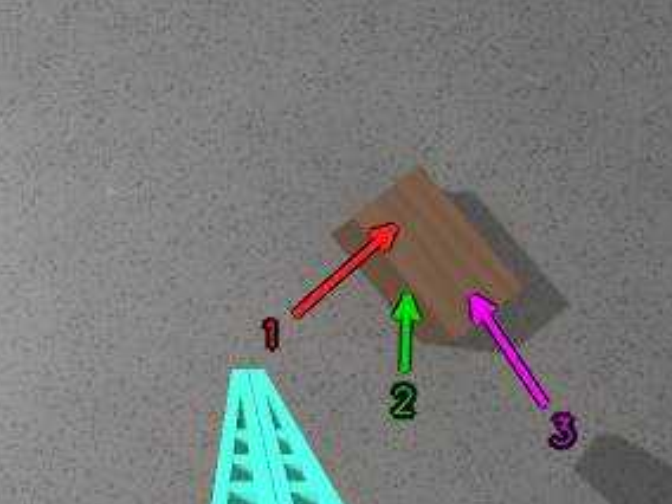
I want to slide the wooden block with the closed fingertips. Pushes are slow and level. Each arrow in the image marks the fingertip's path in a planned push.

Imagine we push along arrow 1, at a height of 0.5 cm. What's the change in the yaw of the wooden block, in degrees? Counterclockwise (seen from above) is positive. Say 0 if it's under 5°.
-33
